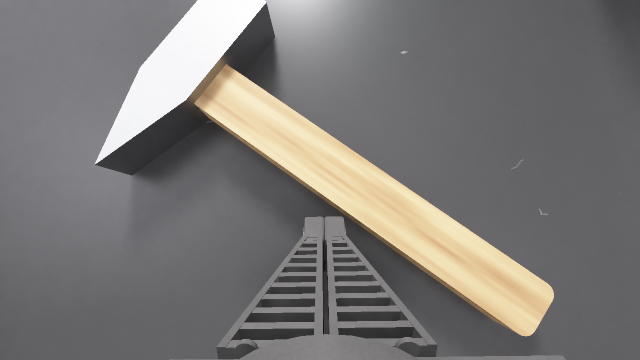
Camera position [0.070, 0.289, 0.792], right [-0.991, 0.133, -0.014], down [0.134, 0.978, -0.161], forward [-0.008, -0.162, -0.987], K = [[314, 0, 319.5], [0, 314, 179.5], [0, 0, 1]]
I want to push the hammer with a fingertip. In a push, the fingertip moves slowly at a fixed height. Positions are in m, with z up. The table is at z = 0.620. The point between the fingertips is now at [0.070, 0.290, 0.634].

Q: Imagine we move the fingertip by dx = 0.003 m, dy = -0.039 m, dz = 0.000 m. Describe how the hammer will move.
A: It slides, and turns counterclockwise by about 15° (seen from above).

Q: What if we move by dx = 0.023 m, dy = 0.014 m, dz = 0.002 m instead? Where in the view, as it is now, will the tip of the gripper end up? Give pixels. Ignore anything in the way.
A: [280, 266]

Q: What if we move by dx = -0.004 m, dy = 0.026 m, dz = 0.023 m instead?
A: [343, 292]

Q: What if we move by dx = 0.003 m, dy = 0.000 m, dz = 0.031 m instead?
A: [316, 232]

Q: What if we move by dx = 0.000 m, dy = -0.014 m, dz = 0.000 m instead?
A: [320, 203]

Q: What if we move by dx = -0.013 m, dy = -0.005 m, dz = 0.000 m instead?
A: [349, 217]

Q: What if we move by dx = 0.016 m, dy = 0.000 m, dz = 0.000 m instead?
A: [293, 235]
